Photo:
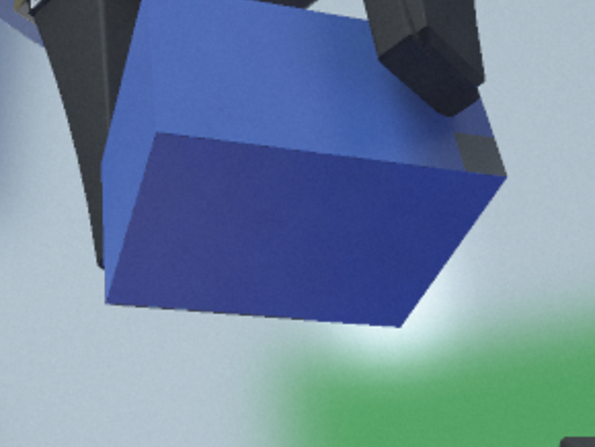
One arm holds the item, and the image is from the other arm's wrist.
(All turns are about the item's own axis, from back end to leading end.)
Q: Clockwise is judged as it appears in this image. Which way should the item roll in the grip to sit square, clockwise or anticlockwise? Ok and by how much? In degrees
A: Clockwise, 31°
